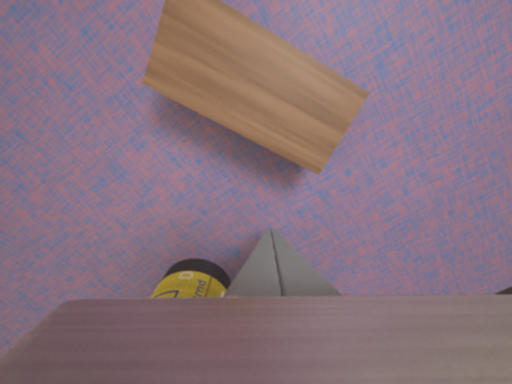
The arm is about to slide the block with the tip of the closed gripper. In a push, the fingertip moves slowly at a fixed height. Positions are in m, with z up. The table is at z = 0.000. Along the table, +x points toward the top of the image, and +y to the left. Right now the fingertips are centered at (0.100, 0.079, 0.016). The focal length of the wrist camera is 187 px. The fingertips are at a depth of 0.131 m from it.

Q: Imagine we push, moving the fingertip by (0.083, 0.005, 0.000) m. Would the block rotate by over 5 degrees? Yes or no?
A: Yes
